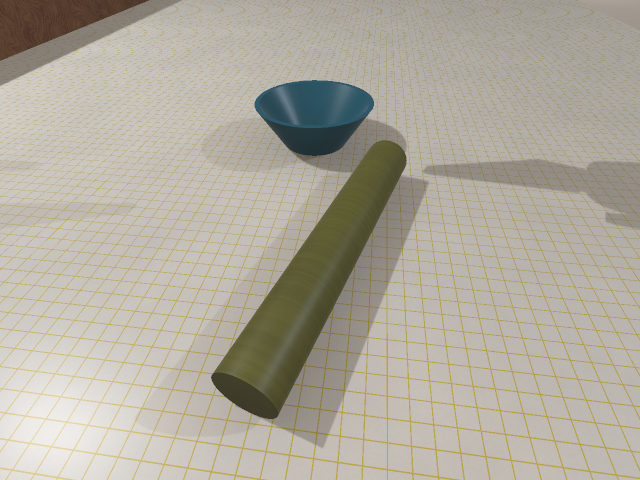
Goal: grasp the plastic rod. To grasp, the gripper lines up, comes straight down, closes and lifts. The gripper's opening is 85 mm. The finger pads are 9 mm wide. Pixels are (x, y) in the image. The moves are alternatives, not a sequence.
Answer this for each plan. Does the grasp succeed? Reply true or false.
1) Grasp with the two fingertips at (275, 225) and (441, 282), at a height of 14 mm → true
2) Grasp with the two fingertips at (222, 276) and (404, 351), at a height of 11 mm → true
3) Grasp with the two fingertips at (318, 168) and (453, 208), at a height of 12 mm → true
